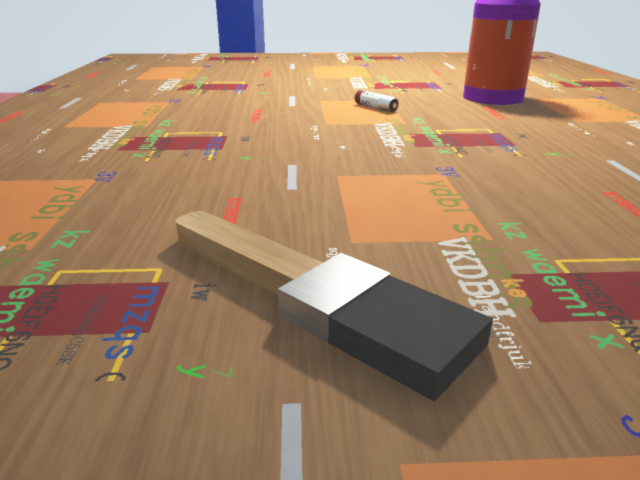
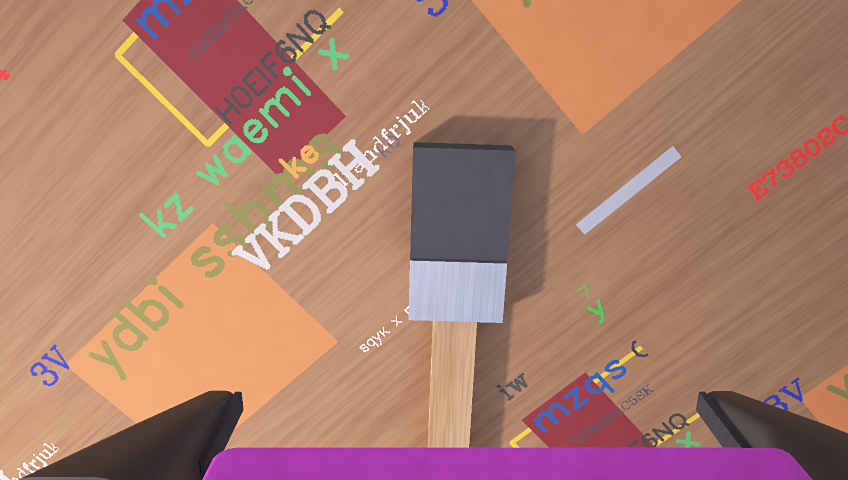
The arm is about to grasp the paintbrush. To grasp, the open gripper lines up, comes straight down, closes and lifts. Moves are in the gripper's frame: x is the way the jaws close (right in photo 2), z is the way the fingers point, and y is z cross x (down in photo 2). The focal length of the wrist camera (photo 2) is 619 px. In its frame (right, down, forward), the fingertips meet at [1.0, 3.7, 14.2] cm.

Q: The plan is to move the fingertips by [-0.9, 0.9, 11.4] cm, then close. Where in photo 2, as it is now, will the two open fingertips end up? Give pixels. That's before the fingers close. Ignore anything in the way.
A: [301, 262] and [556, 262]

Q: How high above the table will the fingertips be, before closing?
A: 0.7 cm

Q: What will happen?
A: It's held firmly, and lifts cleanly.

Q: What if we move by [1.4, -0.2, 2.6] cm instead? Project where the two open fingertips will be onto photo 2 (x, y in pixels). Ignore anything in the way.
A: [323, 339] and [711, 339]

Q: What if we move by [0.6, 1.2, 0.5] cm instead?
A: [278, 430] and [707, 430]

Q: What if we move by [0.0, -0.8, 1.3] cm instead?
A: [254, 343] and [679, 343]

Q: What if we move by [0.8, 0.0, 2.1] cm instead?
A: [294, 355] and [692, 355]

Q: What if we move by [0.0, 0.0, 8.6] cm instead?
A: [309, 267] and [597, 267]

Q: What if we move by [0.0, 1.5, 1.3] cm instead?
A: [262, 423] and [667, 423]

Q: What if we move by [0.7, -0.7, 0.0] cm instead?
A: [272, 374] and [733, 374]

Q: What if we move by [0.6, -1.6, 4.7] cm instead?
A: [301, 261] and [656, 261]
